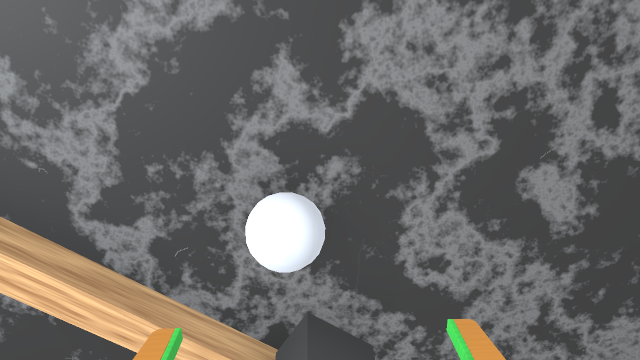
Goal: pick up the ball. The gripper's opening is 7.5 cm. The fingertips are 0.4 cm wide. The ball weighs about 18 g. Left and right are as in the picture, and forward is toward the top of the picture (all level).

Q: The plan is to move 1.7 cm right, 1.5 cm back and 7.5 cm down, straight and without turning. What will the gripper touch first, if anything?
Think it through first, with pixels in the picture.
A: Path of the gripper's tip: [315, 328] to [347, 242]
Height above the table: 9.8 cm to 2.2 cm
After 6.5 cm, a finger hits the ball at [259, 251].
Answer: The ball

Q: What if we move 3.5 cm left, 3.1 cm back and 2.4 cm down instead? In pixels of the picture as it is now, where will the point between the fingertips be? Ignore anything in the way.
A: [220, 352]
